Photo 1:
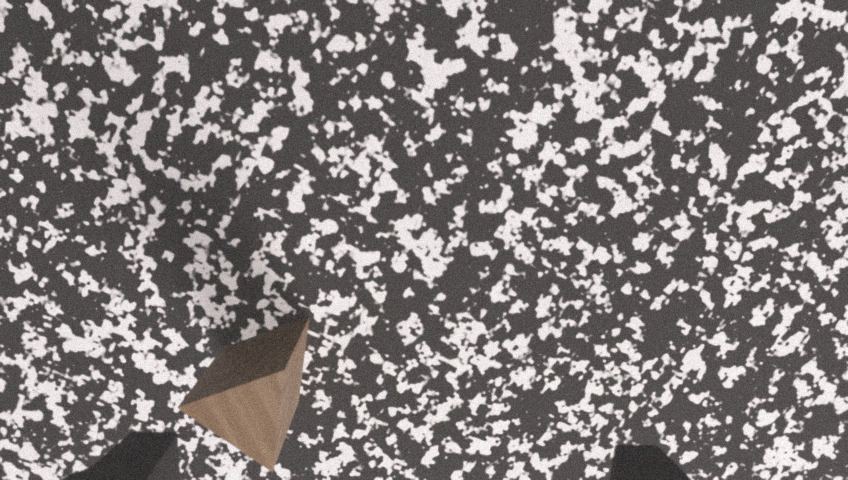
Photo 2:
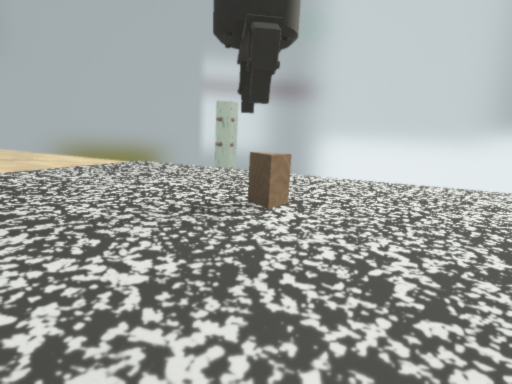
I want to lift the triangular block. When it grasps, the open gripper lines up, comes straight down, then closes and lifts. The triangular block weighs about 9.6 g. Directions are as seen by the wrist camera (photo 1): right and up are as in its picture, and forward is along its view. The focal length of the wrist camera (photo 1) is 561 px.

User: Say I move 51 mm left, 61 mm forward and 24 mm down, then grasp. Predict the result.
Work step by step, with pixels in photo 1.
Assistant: Open fingertips: (103, 458) and (389, 465)
Their height above the table: 17 mm
Way in: clear.
Between the pads: nothing. They close 6 mm to the side of it.
Answer: The fingers miss it, and close on air.

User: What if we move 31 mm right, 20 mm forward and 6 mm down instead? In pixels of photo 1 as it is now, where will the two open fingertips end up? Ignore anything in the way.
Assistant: (343, 452) and (710, 461)

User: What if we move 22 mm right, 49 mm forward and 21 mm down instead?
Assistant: (328, 463) and (631, 470)

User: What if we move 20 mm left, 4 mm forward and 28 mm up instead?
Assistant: (92, 320) and (511, 334)

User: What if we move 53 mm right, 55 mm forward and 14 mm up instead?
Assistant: (432, 340) and (722, 350)
